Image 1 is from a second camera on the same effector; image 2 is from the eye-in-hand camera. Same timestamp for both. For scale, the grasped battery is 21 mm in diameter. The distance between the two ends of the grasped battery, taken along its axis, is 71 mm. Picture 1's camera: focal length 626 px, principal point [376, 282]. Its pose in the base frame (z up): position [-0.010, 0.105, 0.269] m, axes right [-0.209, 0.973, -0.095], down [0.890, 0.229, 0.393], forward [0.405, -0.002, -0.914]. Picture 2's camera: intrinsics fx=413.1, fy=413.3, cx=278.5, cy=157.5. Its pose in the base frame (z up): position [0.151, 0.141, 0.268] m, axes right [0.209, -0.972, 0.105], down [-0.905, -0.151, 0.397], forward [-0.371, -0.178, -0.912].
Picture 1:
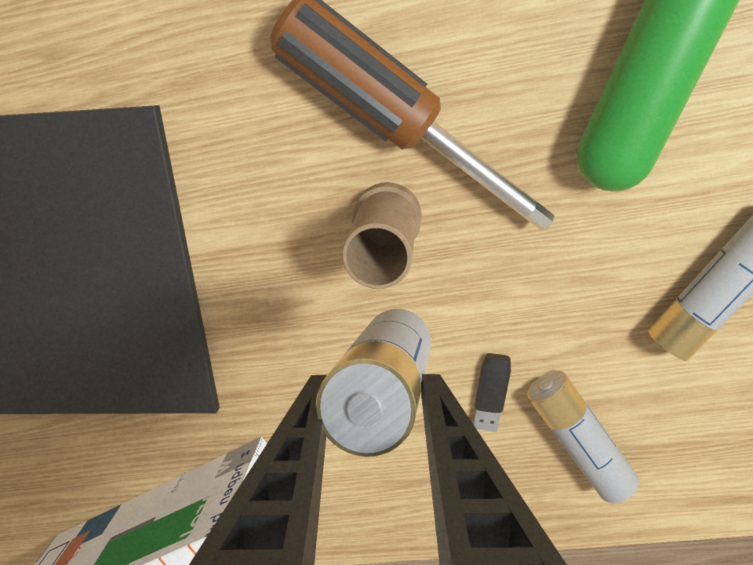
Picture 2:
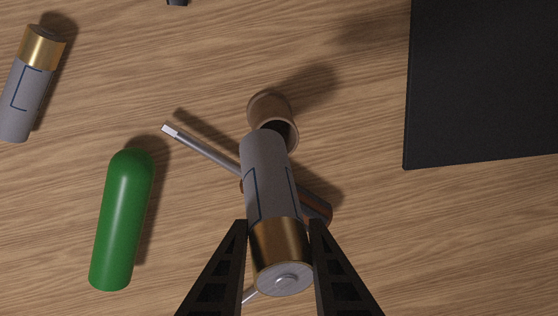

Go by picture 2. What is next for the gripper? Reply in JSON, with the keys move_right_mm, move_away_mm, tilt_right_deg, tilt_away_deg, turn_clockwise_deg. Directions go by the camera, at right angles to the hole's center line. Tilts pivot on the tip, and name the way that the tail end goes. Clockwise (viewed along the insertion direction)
{"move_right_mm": 7.8, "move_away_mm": 14.3, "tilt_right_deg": 1, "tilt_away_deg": -17, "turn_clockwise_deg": 0}
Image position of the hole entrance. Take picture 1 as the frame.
[376, 257]
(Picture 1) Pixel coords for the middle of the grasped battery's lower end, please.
[397, 341]
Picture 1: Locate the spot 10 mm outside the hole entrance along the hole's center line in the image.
[374, 267]
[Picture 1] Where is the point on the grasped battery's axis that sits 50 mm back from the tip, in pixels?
[377, 383]
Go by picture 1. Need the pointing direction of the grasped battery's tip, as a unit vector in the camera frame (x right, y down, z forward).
[0.13, -0.11, 0.99]
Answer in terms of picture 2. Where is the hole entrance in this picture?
[276, 139]
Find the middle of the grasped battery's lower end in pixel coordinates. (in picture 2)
[262, 146]
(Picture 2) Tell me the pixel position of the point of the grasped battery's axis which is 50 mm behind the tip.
[277, 232]
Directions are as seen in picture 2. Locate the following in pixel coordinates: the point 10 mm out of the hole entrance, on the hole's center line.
[278, 145]
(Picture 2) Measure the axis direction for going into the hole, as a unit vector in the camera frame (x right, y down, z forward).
[-0.11, -0.40, 0.91]
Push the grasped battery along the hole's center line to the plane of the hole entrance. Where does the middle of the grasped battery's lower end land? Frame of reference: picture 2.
[256, 118]
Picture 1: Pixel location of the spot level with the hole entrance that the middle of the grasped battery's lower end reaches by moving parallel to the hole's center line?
[404, 288]
